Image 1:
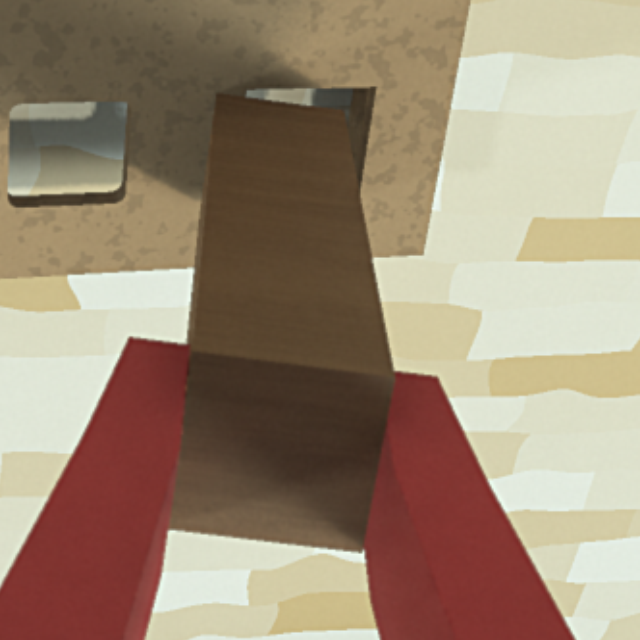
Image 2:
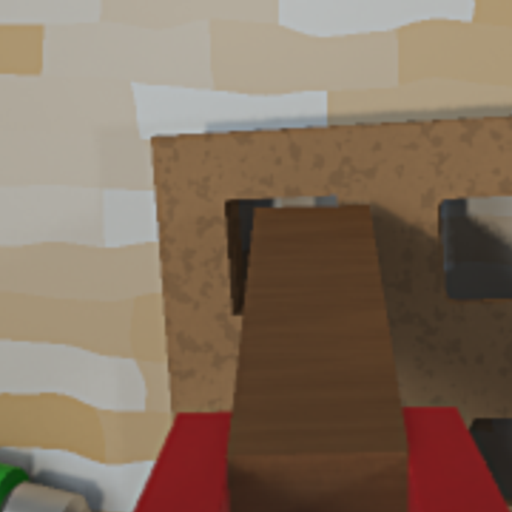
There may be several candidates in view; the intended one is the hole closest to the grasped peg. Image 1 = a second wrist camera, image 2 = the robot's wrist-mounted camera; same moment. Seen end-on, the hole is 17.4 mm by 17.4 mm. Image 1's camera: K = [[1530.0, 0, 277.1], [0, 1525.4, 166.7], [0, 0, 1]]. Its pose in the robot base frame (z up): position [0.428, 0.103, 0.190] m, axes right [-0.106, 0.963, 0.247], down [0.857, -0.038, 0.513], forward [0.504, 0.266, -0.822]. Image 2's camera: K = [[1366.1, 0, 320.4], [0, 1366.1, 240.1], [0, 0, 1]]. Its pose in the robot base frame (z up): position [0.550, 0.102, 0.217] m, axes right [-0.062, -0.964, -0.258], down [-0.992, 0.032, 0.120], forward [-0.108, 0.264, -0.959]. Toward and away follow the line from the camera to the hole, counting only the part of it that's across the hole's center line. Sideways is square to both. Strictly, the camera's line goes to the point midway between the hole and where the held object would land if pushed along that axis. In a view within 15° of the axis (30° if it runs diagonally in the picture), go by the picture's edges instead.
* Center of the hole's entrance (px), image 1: (304, 146)
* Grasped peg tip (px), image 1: (271, 161)
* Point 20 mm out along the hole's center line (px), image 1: (348, 229)
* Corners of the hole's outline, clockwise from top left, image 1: (246, 90), (376, 86), (358, 200), (234, 205)
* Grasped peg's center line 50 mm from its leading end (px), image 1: (275, 321)
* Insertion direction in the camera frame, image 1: [-0.25, -0.51, 0.82]
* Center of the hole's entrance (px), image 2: (283, 256)
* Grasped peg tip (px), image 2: (313, 260)
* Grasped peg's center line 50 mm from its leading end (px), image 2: (316, 409)
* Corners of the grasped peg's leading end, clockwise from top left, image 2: (255, 207), (369, 204), (370, 311), (258, 314)
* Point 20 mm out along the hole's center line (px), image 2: (241, 275)
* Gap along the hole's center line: 4 mm
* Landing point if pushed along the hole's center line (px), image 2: (320, 256)
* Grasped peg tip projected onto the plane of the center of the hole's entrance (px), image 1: (263, 146)
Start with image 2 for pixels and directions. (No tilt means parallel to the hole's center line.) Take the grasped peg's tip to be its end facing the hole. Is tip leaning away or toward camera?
away
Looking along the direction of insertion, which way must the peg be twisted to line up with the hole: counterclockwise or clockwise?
counterclockwise
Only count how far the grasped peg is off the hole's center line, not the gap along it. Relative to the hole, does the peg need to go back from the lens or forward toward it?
Back from the lens, 5 mm.
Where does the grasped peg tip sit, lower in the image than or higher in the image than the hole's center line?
Lower
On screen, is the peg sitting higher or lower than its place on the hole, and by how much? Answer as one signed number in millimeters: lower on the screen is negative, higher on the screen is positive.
-2 mm
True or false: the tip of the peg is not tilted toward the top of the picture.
False
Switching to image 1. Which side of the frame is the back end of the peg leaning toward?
Left
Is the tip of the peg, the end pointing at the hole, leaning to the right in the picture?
Yes
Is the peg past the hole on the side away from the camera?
No
